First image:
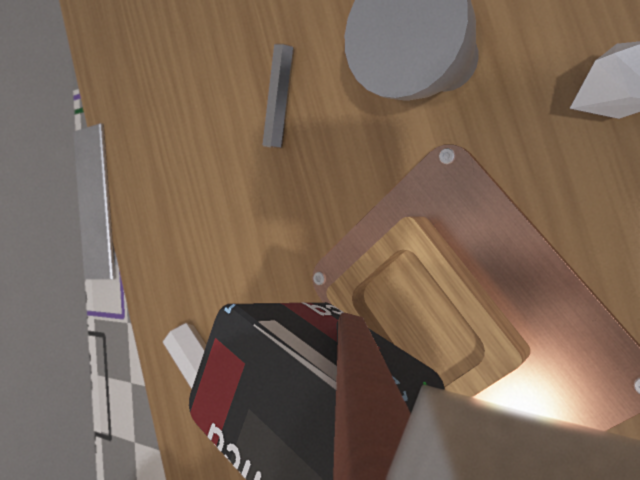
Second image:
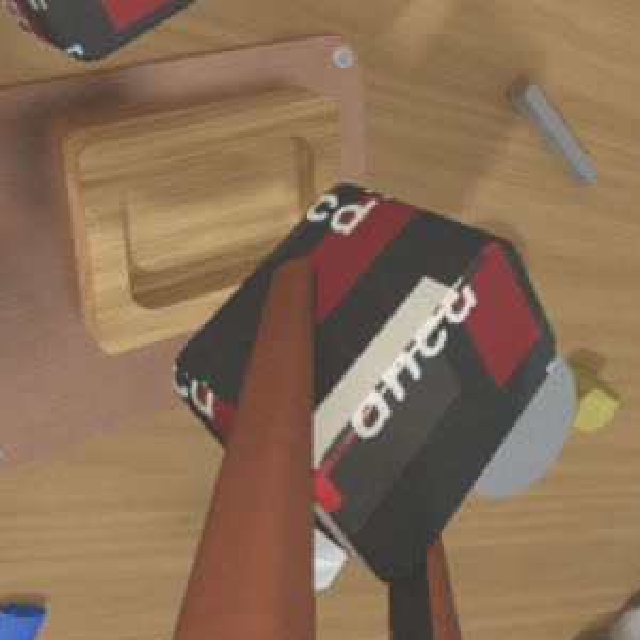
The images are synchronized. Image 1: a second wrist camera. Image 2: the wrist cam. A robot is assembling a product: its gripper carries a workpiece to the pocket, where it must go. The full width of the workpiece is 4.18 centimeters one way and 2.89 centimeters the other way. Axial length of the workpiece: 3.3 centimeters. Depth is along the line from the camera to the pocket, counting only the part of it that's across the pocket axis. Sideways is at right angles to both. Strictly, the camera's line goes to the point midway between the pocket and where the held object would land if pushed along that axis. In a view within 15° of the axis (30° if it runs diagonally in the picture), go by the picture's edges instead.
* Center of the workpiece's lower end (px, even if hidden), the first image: [358, 386]
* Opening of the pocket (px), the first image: [413, 323]
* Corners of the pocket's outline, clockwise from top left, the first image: [346, 296], [406, 242], [492, 355], [420, 403]
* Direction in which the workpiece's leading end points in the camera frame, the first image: [0.63, 0.08, 0.77]
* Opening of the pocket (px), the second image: [225, 220]
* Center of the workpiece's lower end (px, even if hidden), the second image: [297, 321]
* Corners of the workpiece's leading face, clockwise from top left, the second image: [343, 174], [404, 283], [249, 472], [163, 369]
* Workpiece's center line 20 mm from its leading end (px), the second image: [386, 371]
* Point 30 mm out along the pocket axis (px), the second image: [297, 272]
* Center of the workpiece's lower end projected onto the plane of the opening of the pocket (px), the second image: [187, 231]
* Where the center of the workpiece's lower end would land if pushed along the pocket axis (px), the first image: [429, 345]
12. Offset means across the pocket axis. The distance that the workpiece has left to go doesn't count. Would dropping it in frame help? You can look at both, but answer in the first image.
No
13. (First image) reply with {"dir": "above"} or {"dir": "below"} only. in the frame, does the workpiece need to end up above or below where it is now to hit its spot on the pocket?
{"dir": "above"}
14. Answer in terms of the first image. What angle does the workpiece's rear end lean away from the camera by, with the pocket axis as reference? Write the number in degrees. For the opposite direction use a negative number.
1
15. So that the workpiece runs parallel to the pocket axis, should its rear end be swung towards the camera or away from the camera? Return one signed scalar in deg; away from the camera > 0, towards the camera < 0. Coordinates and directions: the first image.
-1
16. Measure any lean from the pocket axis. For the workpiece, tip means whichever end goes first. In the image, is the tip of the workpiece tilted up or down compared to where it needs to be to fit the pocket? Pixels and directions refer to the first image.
down
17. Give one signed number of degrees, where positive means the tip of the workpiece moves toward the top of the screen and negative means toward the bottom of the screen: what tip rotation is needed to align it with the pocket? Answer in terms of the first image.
10
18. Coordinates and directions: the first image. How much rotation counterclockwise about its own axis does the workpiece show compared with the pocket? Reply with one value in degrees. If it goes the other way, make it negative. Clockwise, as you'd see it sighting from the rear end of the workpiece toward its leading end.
29
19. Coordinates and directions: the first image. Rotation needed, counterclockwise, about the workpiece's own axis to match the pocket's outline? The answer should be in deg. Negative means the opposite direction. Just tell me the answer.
-29
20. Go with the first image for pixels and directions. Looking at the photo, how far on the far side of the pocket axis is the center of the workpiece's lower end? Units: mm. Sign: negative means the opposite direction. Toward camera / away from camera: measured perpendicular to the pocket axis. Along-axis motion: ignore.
-1
